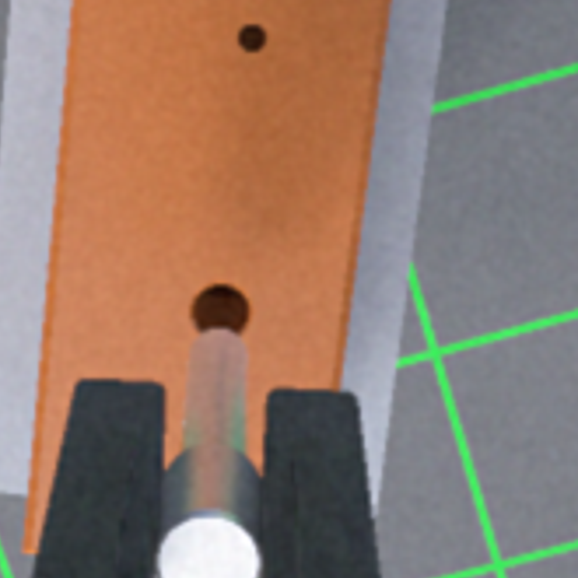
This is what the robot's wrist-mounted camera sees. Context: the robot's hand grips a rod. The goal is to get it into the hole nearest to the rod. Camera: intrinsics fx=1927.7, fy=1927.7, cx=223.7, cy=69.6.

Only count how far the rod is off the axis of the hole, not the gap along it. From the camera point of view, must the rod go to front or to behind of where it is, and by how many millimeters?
To front, 1 mm
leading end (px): (218, 356)
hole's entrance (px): (221, 312)
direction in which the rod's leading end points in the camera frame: [0.02, -0.25, 0.97]
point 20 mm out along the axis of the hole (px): (217, 384)
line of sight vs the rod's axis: 23°
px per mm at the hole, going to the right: 9.0
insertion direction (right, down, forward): [0.02, -0.25, 0.97]
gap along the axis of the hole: 11 mm
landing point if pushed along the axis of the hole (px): (220, 318)
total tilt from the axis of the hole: 0°
